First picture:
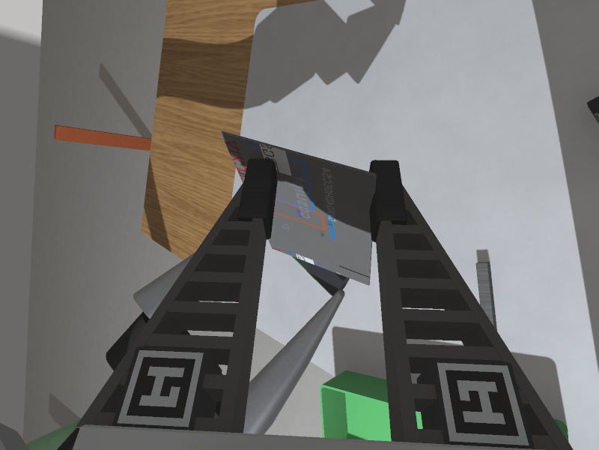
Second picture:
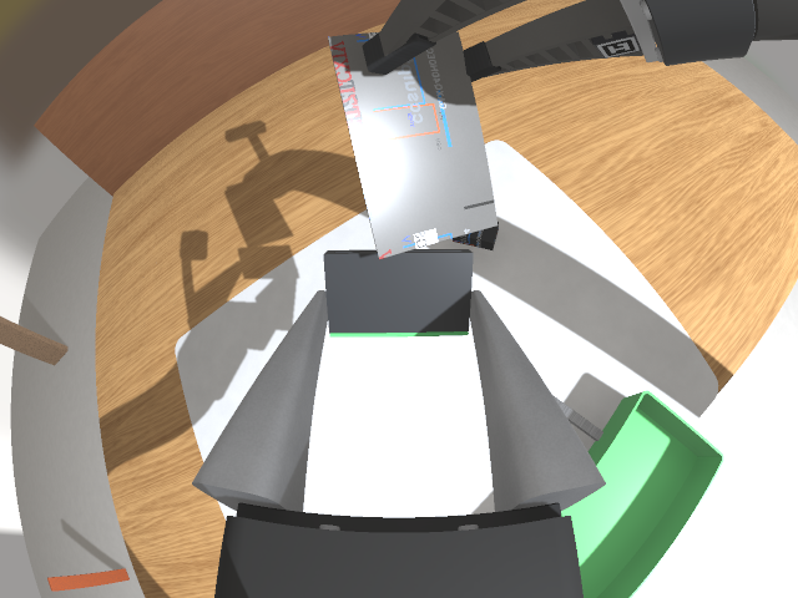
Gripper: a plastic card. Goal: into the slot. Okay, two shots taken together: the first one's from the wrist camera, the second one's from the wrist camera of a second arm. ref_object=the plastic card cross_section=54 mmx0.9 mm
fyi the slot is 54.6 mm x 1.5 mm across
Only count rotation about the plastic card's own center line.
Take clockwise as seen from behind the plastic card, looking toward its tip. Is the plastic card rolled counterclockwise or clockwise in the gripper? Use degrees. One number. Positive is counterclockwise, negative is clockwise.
-23.1

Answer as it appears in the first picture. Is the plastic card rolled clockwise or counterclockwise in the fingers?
clockwise

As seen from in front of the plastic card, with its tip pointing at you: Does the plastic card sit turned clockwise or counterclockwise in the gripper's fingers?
counterclockwise

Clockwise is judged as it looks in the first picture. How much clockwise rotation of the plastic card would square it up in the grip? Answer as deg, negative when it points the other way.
-23.1
